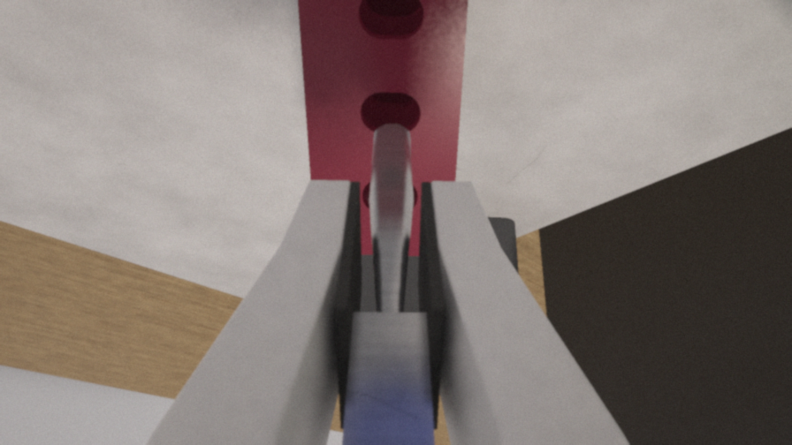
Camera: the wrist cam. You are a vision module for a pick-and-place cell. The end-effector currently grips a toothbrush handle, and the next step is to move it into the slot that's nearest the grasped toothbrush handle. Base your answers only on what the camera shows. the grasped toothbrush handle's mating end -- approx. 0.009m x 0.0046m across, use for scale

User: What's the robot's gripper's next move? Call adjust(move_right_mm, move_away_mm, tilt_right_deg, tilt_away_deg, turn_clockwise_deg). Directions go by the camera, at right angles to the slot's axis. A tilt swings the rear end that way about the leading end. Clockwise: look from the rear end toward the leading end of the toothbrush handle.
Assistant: adjust(-0.8, 0.7, -2, 0, 0)
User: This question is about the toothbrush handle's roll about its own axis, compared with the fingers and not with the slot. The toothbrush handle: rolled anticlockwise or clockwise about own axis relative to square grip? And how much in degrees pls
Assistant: 0°
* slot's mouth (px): (390, 113)
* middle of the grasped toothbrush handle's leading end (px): (392, 129)
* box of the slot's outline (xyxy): [360, 92, 420, 133]
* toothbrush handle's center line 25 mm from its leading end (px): (391, 177)
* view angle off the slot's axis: 22°
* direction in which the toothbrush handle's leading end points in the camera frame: [0.00, -0.54, 0.84]
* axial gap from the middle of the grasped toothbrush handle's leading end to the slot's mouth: 11.7 mm
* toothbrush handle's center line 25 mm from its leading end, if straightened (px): (387, 176)
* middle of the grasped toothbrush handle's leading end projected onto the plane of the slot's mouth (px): (393, 111)
